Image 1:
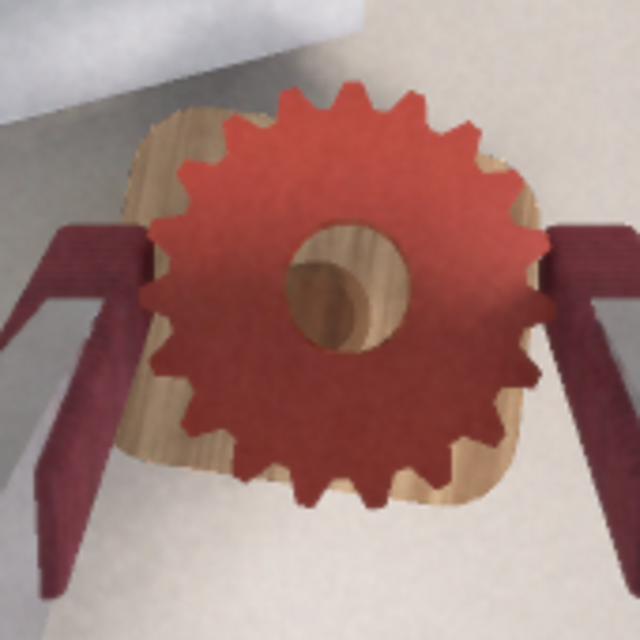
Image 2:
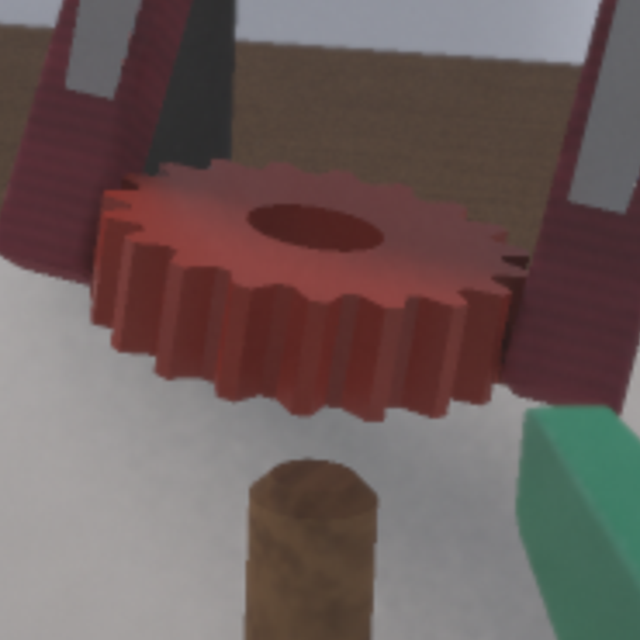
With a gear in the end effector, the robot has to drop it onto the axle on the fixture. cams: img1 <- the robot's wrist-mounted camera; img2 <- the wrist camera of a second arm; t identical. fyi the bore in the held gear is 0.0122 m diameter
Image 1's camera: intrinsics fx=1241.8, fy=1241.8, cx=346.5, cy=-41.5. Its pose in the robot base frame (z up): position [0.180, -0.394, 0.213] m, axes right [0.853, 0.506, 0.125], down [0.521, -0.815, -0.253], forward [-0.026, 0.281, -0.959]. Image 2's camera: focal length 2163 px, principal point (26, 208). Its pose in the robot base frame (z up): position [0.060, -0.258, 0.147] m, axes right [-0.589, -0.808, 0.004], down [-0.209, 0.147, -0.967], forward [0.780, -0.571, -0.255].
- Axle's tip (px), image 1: (319, 316)
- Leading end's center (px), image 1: (347, 287)
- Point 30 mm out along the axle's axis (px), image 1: (356, 324)
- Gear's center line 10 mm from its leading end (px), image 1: (347, 286)
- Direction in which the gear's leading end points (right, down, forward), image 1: [0.00, 0.27, 0.96]
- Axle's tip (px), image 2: (314, 475)
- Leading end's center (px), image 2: (297, 332)
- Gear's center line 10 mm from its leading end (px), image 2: (315, 227)
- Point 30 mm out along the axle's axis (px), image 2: (326, 158)
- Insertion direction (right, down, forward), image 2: [0.00, 0.97, 0.26]
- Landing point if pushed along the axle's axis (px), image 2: (292, 484)
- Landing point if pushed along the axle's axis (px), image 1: (330, 287)
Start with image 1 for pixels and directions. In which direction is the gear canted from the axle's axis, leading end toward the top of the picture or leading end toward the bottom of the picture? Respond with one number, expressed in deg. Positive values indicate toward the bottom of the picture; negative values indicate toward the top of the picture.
1
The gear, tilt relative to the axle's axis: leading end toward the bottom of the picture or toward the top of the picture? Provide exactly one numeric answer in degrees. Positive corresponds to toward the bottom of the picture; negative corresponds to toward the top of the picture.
1
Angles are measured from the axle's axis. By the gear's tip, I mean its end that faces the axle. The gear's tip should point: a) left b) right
a
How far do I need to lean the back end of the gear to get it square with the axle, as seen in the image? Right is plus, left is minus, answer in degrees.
7°
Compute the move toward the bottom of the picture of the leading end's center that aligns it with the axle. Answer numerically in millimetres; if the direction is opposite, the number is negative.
3.0
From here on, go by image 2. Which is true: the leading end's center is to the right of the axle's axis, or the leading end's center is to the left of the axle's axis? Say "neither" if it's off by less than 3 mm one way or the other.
neither
